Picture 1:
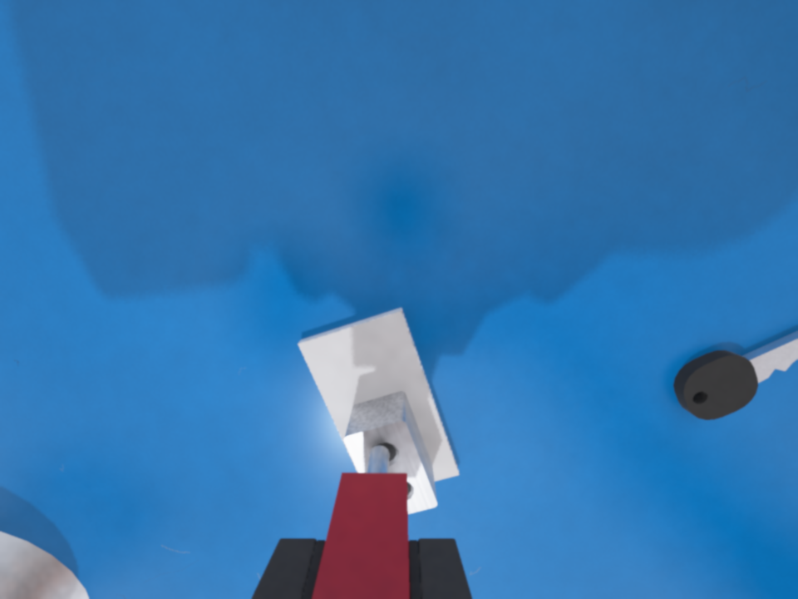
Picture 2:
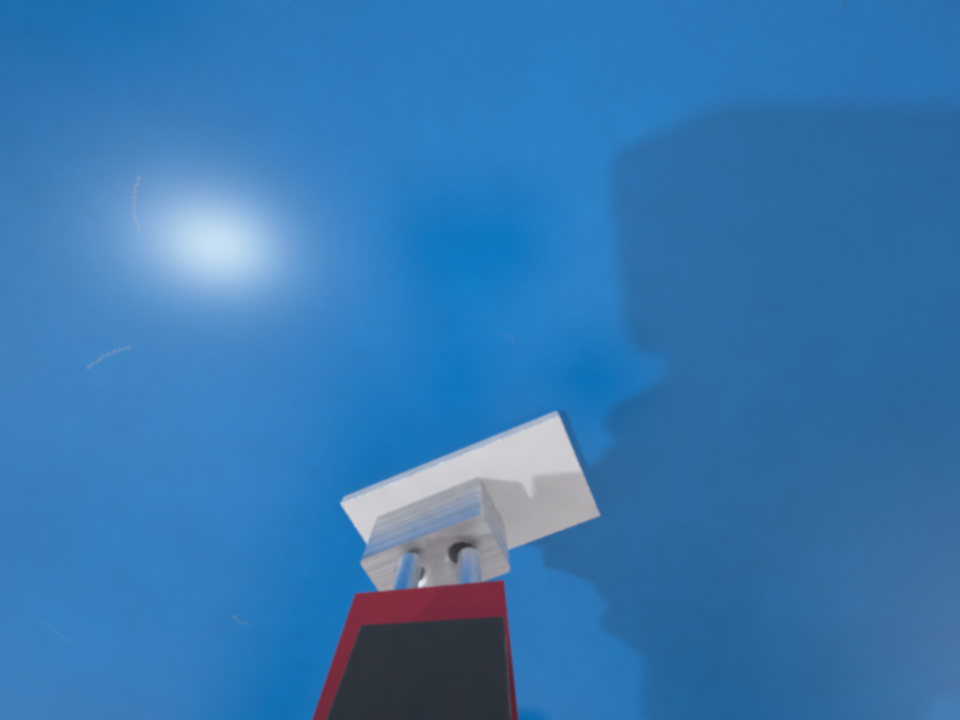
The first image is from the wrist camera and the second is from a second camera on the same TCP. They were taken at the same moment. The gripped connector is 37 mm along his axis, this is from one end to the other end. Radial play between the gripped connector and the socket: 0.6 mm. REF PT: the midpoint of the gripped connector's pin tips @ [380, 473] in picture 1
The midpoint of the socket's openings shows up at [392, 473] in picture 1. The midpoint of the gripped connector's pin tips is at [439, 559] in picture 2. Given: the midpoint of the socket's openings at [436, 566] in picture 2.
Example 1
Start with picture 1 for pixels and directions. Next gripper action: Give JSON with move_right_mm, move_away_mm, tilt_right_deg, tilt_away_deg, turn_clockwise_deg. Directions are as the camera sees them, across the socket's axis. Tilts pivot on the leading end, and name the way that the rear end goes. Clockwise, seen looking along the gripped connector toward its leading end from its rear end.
{"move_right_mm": 3.1, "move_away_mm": 1.1, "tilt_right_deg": 0, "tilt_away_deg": 0, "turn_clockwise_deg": -19}
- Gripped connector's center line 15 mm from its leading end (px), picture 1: [374, 535]
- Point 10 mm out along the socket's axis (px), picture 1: [390, 510]
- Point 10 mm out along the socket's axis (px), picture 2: [430, 611]
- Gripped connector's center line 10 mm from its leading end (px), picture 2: [435, 604]
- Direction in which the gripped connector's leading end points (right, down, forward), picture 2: [-0.03, -0.28, 0.96]
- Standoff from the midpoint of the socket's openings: 1.4 mm
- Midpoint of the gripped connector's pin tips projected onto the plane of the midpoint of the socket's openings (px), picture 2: [440, 554]
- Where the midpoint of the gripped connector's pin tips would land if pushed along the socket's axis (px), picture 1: [380, 469]
